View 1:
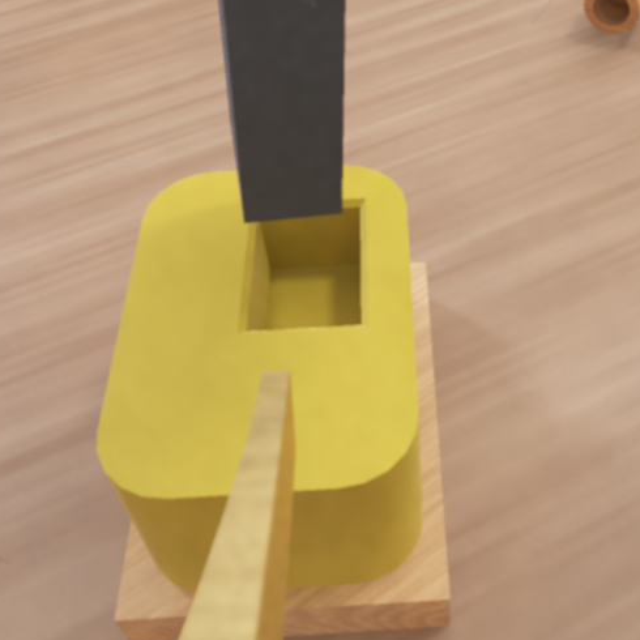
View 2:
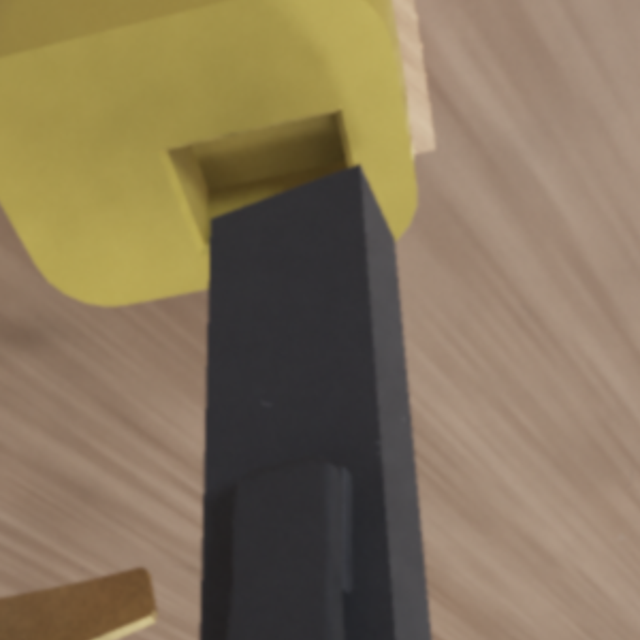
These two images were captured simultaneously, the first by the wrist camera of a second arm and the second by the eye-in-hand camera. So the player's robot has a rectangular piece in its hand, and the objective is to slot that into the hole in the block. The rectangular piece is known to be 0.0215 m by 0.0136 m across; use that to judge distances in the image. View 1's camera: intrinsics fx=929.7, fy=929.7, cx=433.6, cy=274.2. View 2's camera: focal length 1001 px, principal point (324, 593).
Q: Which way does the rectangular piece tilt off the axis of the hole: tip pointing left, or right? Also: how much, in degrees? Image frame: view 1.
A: left, 6°

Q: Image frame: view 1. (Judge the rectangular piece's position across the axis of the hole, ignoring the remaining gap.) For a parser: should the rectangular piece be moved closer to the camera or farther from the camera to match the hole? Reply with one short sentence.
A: It should be moved closer to the camera.

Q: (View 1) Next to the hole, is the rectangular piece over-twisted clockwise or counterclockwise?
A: counterclockwise

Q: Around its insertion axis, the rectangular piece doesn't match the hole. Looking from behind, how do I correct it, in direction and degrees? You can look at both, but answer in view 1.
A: Clockwise by 10°

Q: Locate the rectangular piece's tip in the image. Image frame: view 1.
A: (284, 166)

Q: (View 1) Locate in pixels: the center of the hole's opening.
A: (305, 261)

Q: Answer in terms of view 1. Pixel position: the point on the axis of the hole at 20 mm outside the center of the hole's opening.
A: (288, 161)

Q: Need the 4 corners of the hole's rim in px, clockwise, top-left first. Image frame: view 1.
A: (256, 207), (360, 202), (361, 320), (244, 327)

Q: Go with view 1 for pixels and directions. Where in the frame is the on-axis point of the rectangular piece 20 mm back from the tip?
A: (278, 50)

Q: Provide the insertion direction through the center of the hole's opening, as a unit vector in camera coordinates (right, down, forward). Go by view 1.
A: [0.01, 0.67, 0.75]

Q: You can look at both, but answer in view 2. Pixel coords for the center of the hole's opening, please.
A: (265, 186)

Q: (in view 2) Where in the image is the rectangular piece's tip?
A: (303, 228)

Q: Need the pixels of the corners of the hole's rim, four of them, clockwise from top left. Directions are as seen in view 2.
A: (166, 154), (335, 116), (359, 217), (203, 249)

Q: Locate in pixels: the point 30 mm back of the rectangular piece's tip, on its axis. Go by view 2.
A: (310, 405)

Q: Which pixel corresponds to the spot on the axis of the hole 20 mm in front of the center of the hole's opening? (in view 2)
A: (263, 278)

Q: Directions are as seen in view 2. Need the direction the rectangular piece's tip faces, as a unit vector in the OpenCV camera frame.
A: [-0.03, -0.89, 0.46]

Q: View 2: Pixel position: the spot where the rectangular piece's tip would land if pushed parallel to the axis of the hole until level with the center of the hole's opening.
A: (303, 167)

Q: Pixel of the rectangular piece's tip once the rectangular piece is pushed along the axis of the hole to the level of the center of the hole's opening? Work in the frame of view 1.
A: (295, 233)

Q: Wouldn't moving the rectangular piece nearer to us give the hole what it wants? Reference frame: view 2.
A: No

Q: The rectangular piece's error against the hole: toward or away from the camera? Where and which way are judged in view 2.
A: Toward

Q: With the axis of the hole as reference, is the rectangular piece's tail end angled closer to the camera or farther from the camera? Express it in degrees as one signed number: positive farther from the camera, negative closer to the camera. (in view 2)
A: +5

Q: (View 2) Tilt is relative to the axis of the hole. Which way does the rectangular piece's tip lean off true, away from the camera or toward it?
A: Toward
